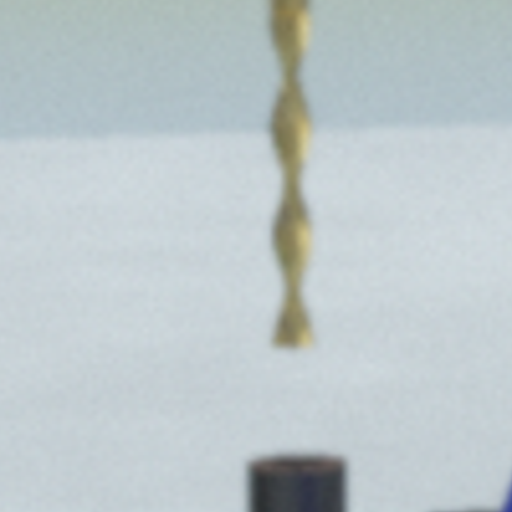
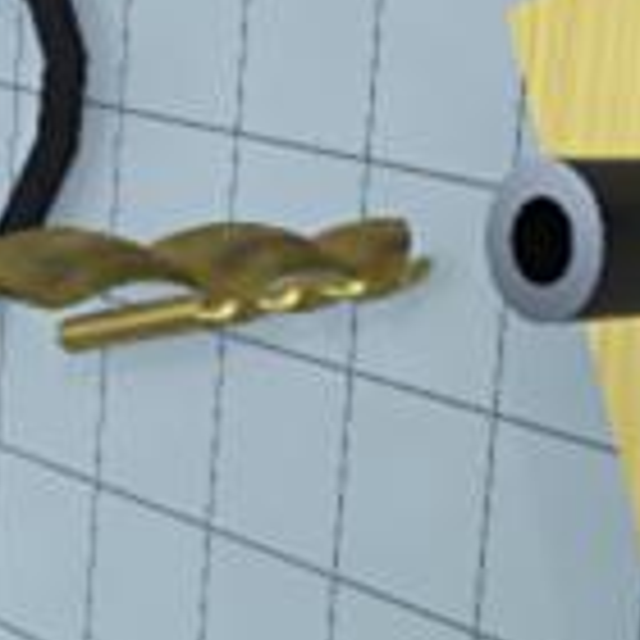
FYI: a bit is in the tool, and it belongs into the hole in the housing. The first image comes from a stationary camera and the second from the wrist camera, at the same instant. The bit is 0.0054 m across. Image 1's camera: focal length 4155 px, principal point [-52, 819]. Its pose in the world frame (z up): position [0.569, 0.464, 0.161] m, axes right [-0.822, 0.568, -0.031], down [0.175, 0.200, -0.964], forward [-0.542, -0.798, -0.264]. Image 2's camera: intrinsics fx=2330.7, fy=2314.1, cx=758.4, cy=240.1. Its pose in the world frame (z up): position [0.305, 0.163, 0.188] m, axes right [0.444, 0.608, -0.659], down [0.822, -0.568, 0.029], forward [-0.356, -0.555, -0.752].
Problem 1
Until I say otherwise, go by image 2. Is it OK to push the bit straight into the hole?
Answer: Yes. It's lined up and straight, so guide it straight in.
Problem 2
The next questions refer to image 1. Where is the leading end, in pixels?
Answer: [293, 347]
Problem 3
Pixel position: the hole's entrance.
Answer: [297, 462]
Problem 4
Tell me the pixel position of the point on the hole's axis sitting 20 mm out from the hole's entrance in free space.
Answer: [296, 308]
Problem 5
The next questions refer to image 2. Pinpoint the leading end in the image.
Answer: [398, 253]
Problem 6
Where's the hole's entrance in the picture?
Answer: [542, 241]
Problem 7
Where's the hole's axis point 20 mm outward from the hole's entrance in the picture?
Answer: [338, 249]
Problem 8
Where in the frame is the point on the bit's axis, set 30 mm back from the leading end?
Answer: [32, 270]
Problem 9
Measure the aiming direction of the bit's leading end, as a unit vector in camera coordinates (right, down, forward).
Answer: [0.66, -0.03, 0.75]
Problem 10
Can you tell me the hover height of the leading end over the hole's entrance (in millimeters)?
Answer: 15 mm
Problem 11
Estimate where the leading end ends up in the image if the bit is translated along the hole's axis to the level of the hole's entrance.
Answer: [547, 246]
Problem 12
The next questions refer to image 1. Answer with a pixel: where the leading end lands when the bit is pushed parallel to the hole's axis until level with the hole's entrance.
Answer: [294, 463]
